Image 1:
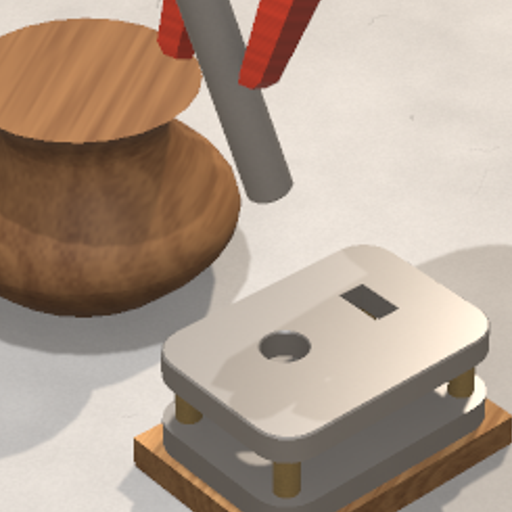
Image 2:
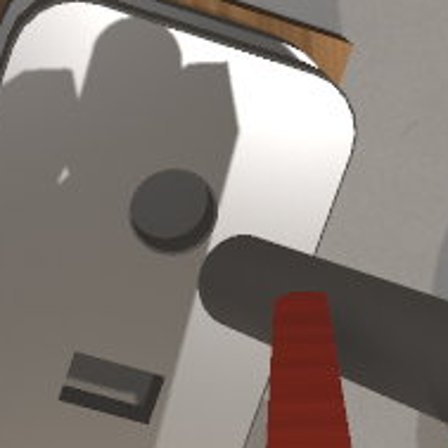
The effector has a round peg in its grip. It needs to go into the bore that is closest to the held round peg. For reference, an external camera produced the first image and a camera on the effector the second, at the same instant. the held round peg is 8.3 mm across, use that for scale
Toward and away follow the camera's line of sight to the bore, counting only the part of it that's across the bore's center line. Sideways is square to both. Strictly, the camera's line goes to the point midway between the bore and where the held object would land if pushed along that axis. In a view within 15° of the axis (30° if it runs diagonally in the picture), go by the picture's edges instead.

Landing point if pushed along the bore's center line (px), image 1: (269, 354)
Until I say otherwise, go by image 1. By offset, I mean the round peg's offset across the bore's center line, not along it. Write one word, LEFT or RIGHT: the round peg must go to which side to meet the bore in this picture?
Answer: RIGHT
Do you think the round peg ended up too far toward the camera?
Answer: Yes
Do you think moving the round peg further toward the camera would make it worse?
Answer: Yes
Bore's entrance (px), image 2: (173, 212)
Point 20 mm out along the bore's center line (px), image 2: (200, 266)
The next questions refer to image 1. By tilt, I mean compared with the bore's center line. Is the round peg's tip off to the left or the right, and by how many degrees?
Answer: The right, 17°
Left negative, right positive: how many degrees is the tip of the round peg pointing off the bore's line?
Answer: 17°
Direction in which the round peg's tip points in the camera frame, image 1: [0.23, 0.84, 0.50]
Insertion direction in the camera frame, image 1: [-0.07, 0.85, 0.52]
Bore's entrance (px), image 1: (284, 346)
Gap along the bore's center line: 35.3 mm
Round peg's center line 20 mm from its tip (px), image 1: (236, 95)
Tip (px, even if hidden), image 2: (238, 280)
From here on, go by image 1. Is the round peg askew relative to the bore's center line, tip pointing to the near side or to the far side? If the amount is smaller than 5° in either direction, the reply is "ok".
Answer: ok
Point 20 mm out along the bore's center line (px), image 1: (285, 256)
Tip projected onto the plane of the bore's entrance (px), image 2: (184, 181)
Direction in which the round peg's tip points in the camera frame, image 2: [-0.44, -0.12, 0.89]
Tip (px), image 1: (271, 191)
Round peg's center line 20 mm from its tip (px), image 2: (347, 322)
